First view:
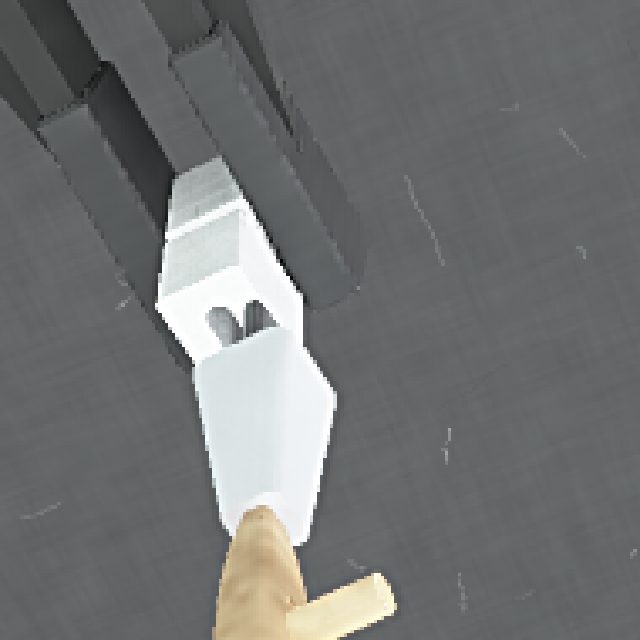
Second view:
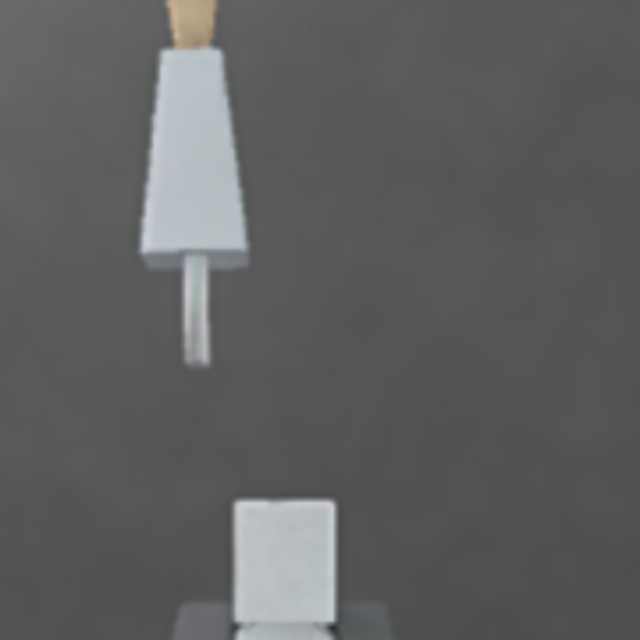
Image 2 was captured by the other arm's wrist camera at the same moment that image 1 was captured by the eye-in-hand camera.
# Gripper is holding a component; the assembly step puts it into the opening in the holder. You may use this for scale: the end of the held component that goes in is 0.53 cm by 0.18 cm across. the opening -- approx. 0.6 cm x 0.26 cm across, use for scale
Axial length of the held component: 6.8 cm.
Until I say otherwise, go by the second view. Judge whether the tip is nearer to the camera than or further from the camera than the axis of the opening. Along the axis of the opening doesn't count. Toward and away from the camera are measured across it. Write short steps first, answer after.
The second view: tip at (198, 364), opening at (284, 504)
The first view: tip at (265, 323), opening at (229, 334)
Let g be the gap along the axis, d the offset away from the second view's camera, and s the offset to the right in the second view
s ≈ -7.5 mm
In the second view it looks 11.8 mm out along the axis: 1.0 g + 0.01 d = 11.8
In the first view it looks -1.1 mm out along the axis: 0.55 g + 0.68 d + 0.48 s = -1.1
Solving: g = 11.9 mm, d = -5.9 mm
Final answer: Nearer
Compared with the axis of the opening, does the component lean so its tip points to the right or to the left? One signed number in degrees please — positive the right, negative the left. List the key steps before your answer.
Tip at (198, 364)
20 mm back along its center line: (193, 130)
If it were straight, that would be at (198, 129)
The difference has a component of 4.5 px to the left
At about 11.79 px/mm, that's 4.5 / 11.79 = 0.4 mm
Its rear end leans asin(0.4 / 20) = 1° that way, so its tip points to the right
Final answer: 1
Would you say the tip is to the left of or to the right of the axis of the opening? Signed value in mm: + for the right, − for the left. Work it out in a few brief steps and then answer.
Tip at (198, 364), opening at (284, 504)
Gap along the axis ≈ 11.8 mm
Pushed straight in, it lands at (197, 504)
Its miss has a component of 86.5 px to the left
Scale that way ≈ 11.58 px/mm
Offset = 86.5 / 11.58 = 7.5 mm
Final answer: -7.5
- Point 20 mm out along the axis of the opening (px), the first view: (219, 470)
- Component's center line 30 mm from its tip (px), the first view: (264, 561)
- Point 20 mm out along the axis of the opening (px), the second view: (284, 278)
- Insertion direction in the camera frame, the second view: [0.00, 1.00, -0.02]
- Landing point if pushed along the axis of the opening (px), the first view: (268, 248)
